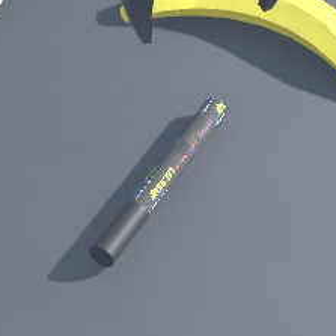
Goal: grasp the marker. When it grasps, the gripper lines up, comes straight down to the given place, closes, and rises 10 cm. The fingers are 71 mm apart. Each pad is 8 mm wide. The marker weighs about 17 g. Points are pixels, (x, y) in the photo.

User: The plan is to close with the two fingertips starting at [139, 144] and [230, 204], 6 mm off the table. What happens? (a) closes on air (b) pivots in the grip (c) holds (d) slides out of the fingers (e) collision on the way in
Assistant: c
